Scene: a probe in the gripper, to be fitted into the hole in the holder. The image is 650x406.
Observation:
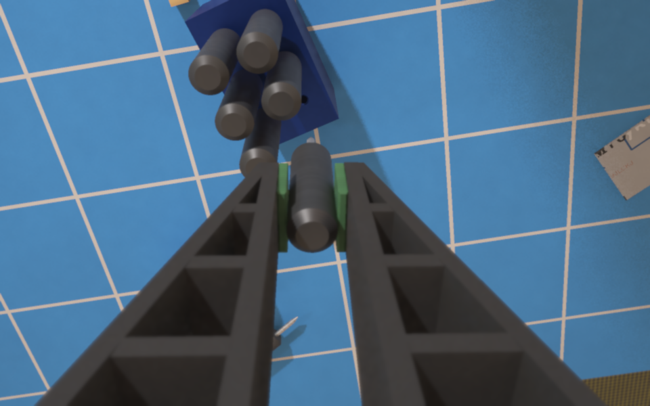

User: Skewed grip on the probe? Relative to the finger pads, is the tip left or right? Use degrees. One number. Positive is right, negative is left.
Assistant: 0
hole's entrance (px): (303, 100)
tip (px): (310, 137)
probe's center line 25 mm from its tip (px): (311, 171)
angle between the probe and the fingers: 0 deg
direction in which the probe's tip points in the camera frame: [-0.03, -0.46, 0.89]
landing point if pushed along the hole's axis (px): (309, 100)
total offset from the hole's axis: 2 mm
